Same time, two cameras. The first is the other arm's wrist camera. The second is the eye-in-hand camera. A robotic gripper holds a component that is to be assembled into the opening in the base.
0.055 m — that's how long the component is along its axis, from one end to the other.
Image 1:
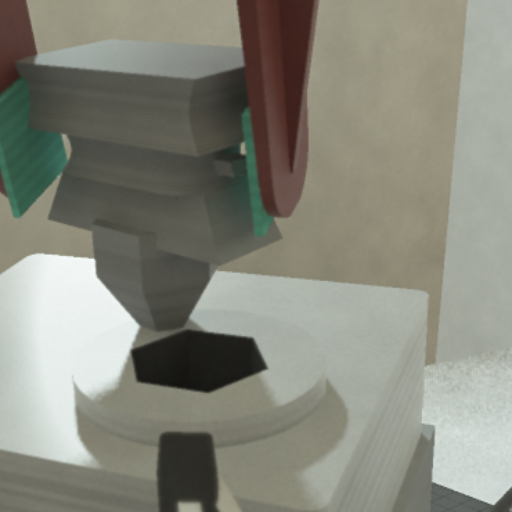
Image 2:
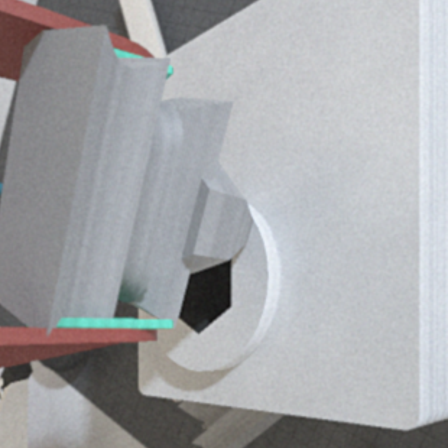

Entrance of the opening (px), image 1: (197, 359)
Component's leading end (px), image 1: (164, 321)
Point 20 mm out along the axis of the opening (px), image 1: (192, 262)
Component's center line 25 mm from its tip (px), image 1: (156, 208)
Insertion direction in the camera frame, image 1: [0.08, 0.91, 0.40]
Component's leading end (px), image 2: (237, 226)
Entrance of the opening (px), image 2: (198, 282)
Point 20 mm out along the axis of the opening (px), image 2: (141, 277)
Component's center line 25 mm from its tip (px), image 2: (162, 210)
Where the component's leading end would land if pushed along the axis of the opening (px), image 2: (237, 226)
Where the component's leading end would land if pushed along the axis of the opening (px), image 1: (164, 322)

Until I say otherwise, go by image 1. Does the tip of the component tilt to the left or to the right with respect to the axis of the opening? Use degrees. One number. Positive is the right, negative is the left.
0

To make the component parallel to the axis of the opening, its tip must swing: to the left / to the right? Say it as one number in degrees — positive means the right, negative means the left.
0

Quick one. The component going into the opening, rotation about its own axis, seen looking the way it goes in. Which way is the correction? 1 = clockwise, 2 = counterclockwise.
2

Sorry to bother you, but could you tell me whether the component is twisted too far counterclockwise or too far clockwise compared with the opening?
Clockwise

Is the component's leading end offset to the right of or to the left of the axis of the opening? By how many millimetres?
6.2 mm left

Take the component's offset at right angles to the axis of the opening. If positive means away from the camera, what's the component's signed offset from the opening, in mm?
+18.6 mm

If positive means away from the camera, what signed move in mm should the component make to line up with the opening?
-18.6 mm
